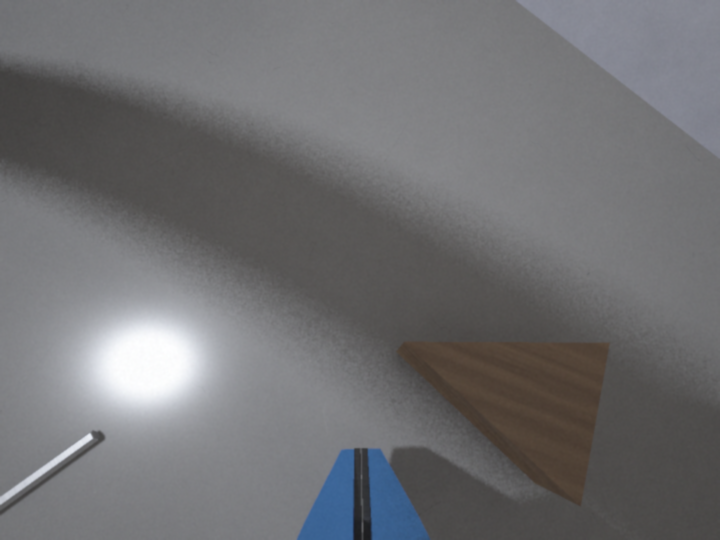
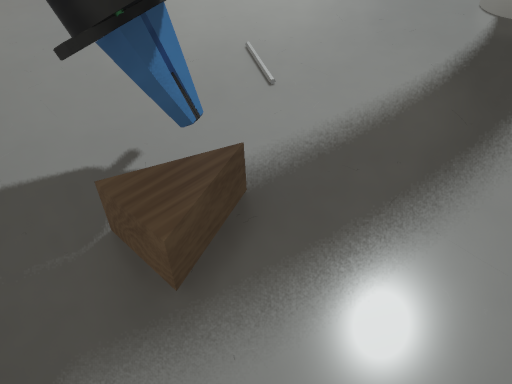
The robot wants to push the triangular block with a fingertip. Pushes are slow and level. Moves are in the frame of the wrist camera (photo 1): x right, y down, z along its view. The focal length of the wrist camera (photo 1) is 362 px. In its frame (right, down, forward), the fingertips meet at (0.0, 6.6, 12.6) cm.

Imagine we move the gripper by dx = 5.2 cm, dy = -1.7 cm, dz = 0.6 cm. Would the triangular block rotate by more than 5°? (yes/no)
no

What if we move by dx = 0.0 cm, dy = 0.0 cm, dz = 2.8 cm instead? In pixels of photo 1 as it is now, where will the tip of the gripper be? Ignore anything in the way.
(360, 425)

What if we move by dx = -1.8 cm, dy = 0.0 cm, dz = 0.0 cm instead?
(310, 461)

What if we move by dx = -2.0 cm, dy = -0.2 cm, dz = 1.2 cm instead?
(308, 437)
